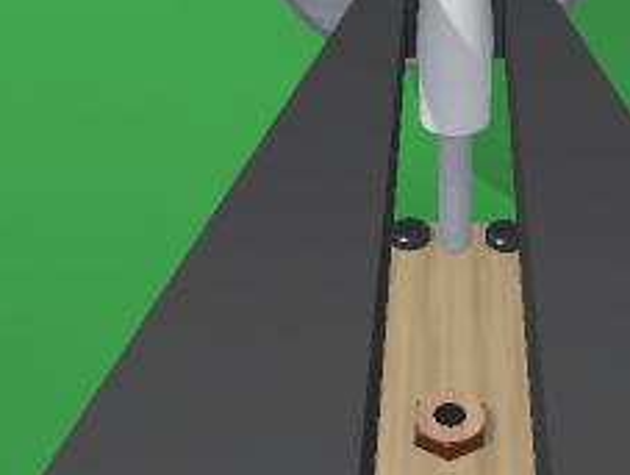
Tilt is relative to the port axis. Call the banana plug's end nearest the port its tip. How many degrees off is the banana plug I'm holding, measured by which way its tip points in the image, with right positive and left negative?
2°
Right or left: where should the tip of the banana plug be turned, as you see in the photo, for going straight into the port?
left
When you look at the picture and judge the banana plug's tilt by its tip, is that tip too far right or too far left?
The tip is too far right.
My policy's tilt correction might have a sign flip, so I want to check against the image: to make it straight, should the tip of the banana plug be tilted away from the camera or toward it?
The tip should be tilted away from the camera.
